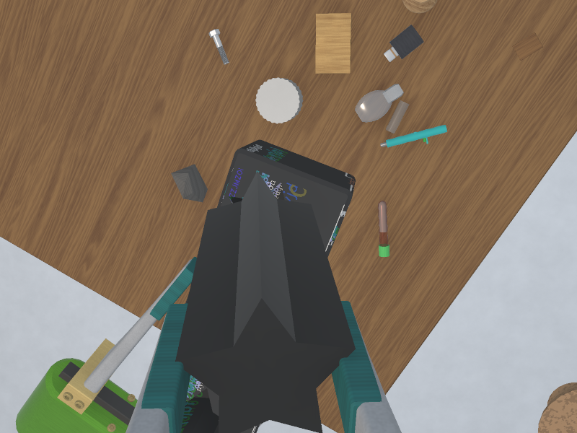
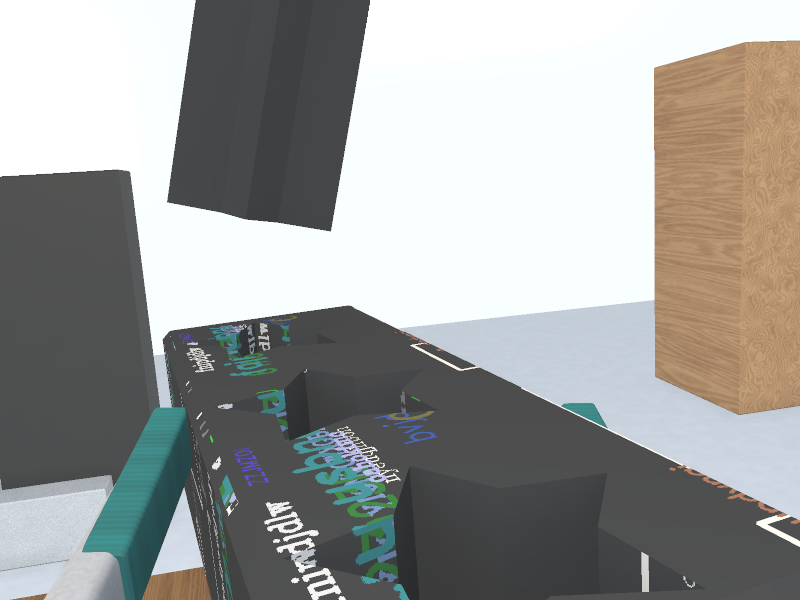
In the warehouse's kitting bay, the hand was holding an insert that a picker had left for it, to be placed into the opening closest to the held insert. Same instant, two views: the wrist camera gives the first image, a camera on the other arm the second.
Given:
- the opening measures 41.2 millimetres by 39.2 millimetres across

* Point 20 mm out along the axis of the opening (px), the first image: (256,237)
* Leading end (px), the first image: (260,222)
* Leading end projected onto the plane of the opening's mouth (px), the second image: (264,329)
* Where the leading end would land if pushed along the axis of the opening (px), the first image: (274,205)

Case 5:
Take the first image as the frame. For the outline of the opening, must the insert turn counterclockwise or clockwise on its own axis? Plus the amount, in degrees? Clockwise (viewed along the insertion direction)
22° clockwise

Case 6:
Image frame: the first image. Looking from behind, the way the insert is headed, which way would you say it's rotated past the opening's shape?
Counterclockwise.
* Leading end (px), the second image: (252,216)
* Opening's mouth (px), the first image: (265,225)

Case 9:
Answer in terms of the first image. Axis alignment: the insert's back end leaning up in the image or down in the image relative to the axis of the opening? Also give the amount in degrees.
7° down

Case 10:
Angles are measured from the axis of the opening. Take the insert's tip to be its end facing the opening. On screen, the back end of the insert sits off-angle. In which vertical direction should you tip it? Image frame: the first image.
Up
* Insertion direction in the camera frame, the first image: [0.16, -0.24, 0.96]

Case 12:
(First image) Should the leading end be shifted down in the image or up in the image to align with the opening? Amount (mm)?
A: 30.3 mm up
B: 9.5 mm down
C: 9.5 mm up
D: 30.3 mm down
B
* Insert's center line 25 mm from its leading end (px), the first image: (261,249)
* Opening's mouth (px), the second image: (269,337)
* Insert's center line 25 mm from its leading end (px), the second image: (267,118)
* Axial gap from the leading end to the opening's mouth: 30.0 mm

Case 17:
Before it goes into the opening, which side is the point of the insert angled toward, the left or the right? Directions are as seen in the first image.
It's angled toward the left.
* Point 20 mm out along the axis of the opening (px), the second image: (261,258)
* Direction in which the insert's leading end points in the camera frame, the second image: [-0.18, 0.98, 0.12]
